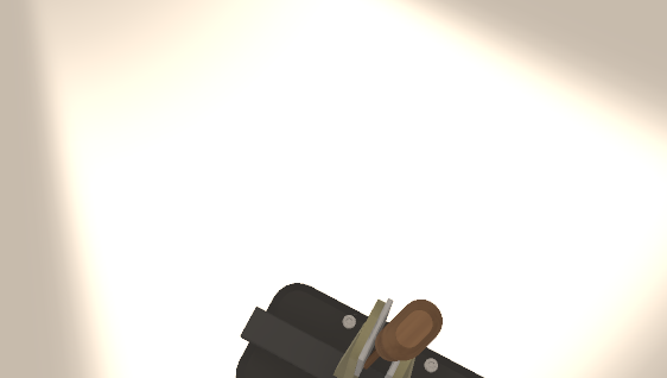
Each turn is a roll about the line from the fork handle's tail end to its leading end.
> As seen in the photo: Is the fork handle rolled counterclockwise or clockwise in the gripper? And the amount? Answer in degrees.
Clockwise, 19 degrees
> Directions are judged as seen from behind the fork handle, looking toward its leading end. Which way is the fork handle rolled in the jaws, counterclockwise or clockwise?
Counterclockwise
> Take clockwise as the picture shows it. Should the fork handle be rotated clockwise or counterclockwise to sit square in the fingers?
Counterclockwise
